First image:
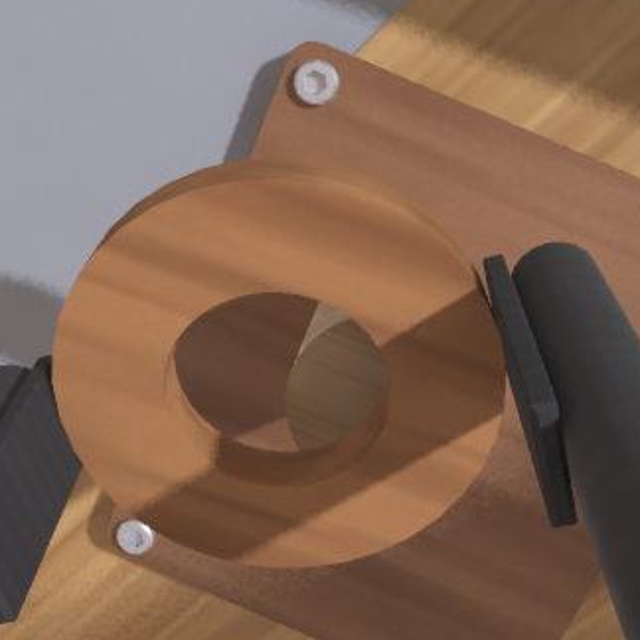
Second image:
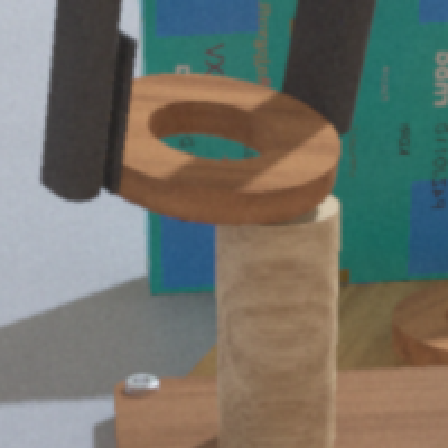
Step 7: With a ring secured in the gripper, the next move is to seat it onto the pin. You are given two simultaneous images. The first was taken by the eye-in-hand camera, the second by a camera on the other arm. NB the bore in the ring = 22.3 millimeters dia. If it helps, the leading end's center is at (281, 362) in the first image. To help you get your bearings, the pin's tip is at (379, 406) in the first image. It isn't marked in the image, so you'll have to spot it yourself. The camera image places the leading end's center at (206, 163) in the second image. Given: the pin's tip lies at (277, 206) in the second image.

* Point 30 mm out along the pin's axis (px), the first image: (365, 539)
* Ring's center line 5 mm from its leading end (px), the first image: (277, 388)
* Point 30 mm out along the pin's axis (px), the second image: (278, 27)
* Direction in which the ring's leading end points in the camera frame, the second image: [-0.10, 0.76, 0.64]
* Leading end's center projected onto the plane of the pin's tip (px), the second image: (207, 204)
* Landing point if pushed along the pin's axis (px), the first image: (290, 343)
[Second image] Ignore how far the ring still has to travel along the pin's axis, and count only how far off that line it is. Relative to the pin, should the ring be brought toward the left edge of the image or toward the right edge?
It should be brought toward the right edge.
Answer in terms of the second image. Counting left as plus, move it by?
-12 mm
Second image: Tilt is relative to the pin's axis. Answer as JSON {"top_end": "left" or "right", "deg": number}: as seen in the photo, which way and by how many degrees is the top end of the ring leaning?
{"top_end": "right", "deg": 9}
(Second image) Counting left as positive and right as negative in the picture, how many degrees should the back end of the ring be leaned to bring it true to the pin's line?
9°
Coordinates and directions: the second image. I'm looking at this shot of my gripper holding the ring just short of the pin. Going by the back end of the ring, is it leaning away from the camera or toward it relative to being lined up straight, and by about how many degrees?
Toward the camera, 9°
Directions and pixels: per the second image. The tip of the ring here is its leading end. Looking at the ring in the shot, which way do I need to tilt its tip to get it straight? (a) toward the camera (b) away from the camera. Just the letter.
a
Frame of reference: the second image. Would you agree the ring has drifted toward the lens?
No
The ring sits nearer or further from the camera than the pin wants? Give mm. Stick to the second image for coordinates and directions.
Further, 2 mm.
